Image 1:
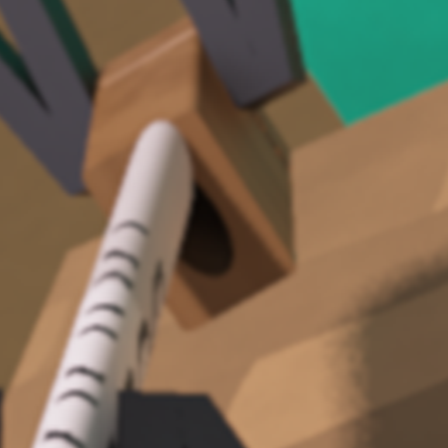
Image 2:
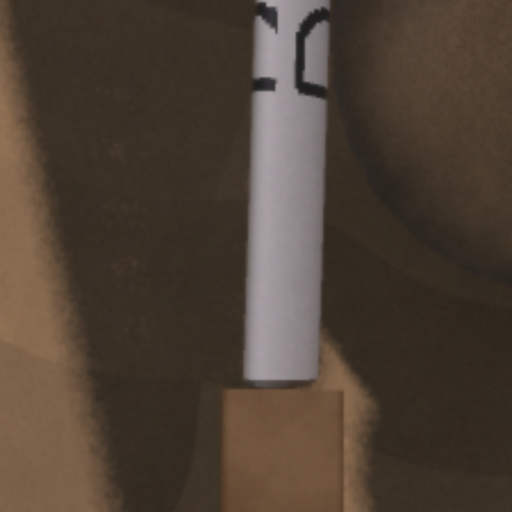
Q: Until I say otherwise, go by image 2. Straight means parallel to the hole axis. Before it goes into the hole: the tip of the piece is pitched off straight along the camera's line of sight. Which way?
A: Away from the lens
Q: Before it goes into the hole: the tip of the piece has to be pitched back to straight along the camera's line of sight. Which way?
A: Toward the lens
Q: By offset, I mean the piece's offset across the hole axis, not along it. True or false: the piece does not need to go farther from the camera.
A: False
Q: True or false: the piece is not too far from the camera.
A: True
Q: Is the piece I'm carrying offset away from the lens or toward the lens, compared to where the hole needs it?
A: It's offset toward the lens.
